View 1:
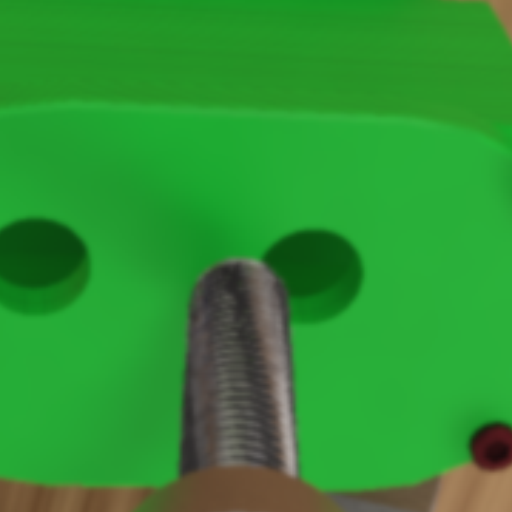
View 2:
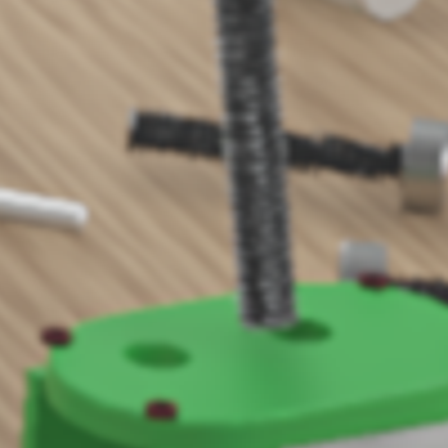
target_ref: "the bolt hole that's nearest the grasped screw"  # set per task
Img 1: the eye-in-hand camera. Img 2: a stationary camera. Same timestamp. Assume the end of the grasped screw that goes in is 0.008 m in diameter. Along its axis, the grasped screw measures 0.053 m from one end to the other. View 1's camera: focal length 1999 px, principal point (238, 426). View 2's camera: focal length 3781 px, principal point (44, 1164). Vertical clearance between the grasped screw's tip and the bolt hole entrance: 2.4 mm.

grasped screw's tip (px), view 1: (238, 302)

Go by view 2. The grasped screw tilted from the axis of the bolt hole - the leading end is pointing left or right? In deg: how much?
right, 11 deg

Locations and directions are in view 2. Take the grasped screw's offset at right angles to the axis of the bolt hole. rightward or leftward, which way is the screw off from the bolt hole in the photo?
leftward
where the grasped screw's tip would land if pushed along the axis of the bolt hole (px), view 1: (235, 288)

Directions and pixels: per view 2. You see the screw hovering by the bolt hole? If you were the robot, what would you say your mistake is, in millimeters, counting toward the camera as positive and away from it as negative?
+4.5 mm
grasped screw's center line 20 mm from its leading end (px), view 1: (238, 404)
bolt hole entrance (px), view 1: (309, 277)
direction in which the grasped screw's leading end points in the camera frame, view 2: [0.11, 0.85, 0.52]
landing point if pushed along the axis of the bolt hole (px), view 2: (266, 340)
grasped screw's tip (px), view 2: (268, 322)
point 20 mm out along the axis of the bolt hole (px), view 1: (349, 411)

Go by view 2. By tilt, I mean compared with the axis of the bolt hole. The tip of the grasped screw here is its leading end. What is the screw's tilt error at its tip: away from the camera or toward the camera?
The tip is off by 2° toward the camera.

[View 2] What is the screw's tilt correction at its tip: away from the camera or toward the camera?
The tip needs 2° away from the camera.
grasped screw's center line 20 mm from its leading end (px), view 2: (256, 165)
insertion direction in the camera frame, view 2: [-0.07, 0.82, 0.57]
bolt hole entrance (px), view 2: (299, 329)
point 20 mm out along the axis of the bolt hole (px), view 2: (317, 177)

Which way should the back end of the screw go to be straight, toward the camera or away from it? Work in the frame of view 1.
Away from the camera, by 10°.

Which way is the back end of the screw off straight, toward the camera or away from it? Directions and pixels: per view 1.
Toward the camera, by 10°.

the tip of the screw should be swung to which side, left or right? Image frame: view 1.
left
